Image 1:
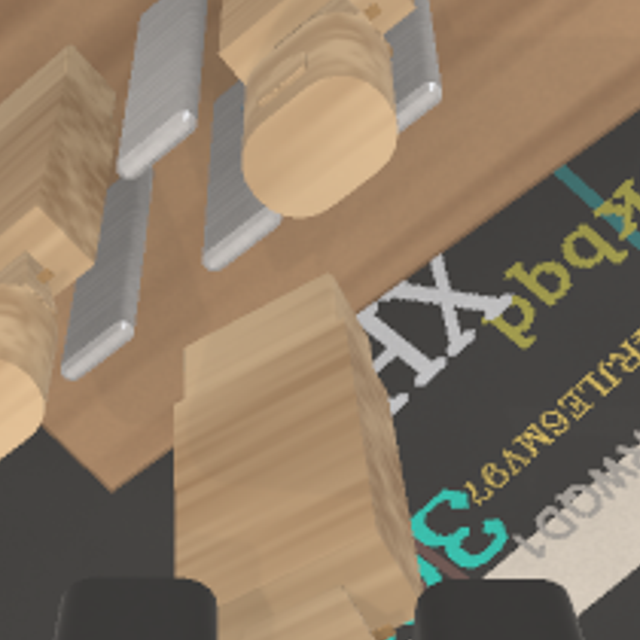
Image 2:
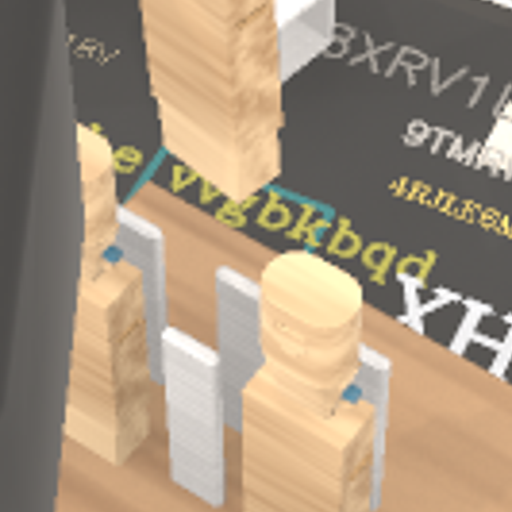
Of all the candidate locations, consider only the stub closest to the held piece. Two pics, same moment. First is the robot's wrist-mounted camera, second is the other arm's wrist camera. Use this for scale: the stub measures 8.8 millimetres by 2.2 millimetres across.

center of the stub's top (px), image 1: [241, 242]
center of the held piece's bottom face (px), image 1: [275, 344]
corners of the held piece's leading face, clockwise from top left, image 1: [180, 347], [330, 269], [370, 340], [224, 415]
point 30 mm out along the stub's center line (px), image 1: [234, 415]
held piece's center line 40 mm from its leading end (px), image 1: [301, 626]
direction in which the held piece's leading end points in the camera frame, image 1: [-0.03, -0.62, 0.78]
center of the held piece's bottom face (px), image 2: [221, 160]
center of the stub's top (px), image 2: [244, 282]
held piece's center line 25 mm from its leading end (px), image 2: [208, 16]
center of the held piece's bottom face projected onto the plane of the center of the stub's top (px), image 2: [224, 265]
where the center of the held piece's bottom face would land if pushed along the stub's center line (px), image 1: [277, 223]
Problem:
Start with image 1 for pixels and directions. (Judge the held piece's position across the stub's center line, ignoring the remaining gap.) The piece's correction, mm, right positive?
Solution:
-3.2 mm
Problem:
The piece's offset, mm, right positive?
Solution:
3.2 mm
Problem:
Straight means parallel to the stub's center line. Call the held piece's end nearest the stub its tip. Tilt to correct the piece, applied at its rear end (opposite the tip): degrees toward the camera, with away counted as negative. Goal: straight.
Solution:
-2.1°
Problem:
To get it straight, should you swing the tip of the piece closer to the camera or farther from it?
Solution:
closer
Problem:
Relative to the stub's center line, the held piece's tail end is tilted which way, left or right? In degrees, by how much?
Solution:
right, 2.7 deg
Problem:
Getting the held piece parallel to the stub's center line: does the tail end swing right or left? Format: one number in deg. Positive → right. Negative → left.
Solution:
-2.7
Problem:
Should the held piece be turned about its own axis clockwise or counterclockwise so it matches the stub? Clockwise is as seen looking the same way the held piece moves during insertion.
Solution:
counterclockwise
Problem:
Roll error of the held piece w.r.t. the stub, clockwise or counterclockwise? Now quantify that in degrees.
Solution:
clockwise, 11.1 deg
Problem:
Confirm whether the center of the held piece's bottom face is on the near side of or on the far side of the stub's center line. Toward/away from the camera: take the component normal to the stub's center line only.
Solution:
near side
